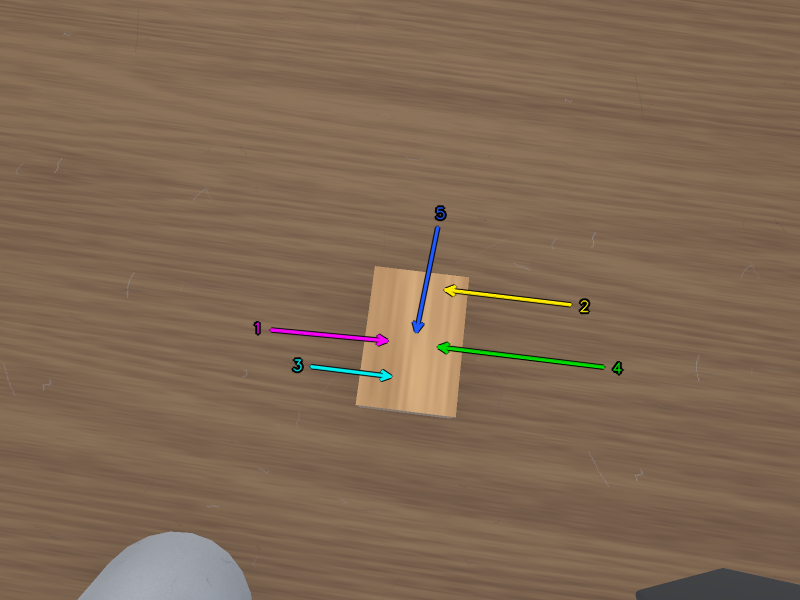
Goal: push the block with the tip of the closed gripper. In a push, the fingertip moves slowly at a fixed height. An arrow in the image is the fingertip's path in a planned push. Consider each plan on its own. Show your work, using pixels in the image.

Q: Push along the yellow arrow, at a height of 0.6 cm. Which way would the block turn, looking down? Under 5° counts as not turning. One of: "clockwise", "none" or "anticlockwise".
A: Center of mass: (413, 344)
Path: (570, 304) to (446, 289)
Looking along the push, its line passes 2.2 cm right of the center of mass.
Pushing on the right turns it counterclockwise.
Answer: anticlockwise

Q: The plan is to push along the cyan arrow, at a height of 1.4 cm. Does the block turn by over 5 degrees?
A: Center of mass: (413, 344)
Path: (311, 366) to (389, 376)
Looking along the push, its line passes 1.2 cm right of the center of mass.
Pushing on the right turns it counterclockwise.
Answer: Yes
